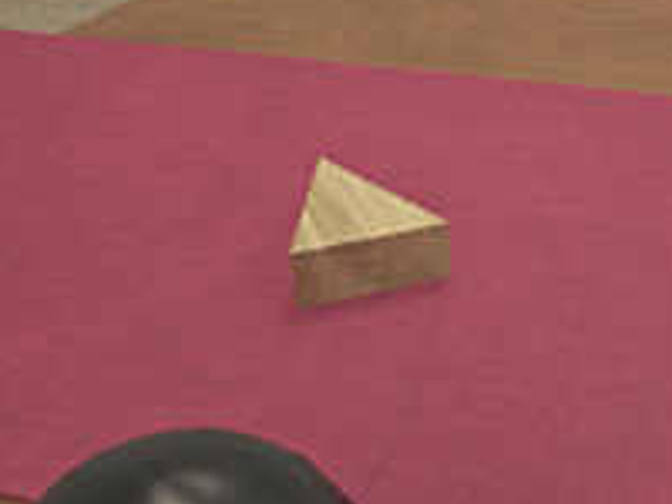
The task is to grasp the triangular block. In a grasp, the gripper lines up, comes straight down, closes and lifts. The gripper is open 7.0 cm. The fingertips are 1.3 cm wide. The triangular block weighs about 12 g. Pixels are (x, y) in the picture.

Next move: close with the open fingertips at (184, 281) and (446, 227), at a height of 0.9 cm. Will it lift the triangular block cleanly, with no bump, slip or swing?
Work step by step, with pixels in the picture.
Way in: clear.
The fingers overlap it by 0.7 cm from their tips.
Width at the pads: 3.9 cm
Once gripped, the pads press on it about 5° from head-on.
Weight: about 12 g
Center of mass: (356, 234), 0.8 cm horizontally from the middle of where it's gripped
The pads can hold that.
Answer: Yes
